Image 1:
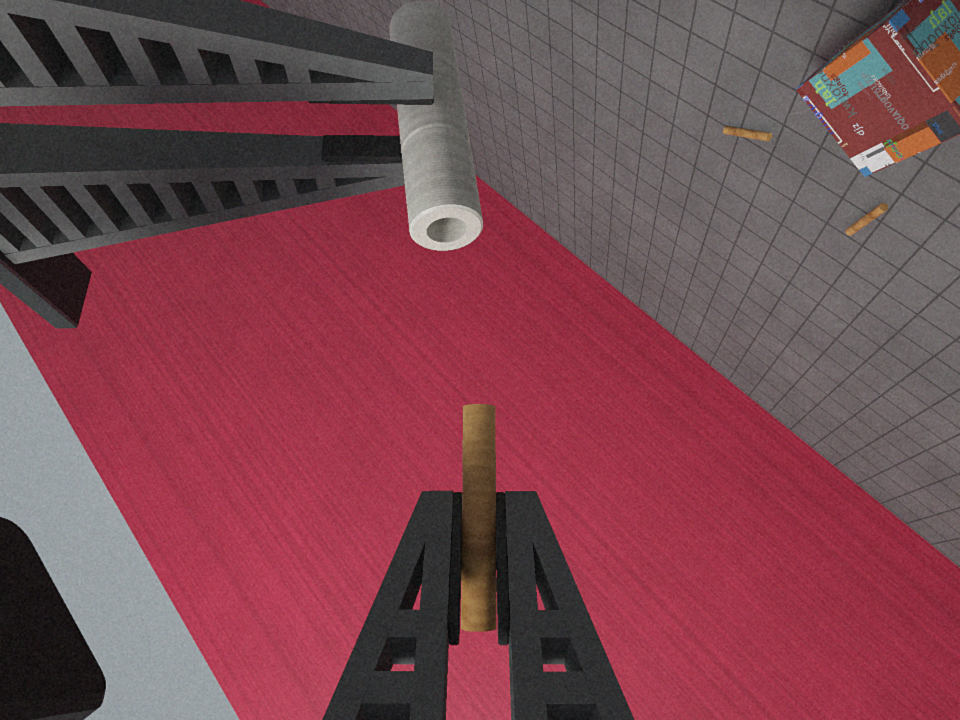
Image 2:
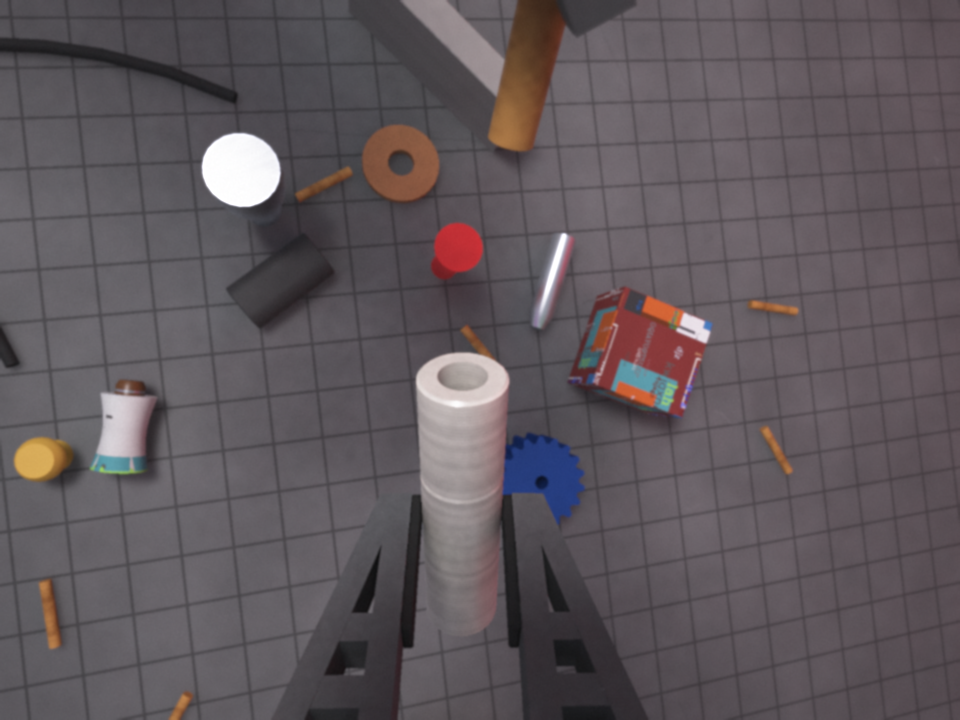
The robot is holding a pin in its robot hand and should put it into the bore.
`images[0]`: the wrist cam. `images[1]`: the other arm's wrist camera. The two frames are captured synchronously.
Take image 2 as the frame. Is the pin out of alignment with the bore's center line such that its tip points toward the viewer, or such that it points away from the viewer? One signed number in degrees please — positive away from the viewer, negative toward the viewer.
+7

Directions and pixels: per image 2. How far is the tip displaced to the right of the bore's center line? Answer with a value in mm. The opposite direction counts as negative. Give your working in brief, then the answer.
Tip at x=510, y=141, bore at x=462, y=375
Gap along the axis ≈ 28.8 mm
Pushed straight in, it lands at x=500, y=368
Its miss has a component of 37.3 px to the right
Scale that way ≈ 7.68 px/mm
Offset = 37.3 / 7.68 = 4.9 mm
Answer: +4.9
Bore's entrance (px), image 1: x=446, y=230
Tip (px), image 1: x=479, y=406
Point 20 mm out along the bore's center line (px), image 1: x=461, y=340
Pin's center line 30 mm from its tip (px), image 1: x=478, y=621
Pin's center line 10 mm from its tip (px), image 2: x=535, y=38
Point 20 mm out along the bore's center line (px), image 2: x=463, y=227
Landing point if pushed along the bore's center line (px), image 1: x=457, y=247

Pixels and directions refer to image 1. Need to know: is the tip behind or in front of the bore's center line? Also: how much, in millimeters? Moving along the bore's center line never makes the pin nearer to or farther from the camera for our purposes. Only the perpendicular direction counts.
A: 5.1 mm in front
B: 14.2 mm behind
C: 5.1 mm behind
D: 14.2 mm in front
C

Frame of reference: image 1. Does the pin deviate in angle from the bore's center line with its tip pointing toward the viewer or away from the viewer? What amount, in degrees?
Toward, 10°

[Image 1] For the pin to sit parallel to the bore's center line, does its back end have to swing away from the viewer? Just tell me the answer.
No

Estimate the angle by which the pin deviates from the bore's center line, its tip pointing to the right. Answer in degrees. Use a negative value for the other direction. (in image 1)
+8

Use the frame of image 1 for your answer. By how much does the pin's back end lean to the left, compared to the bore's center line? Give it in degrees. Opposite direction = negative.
+8
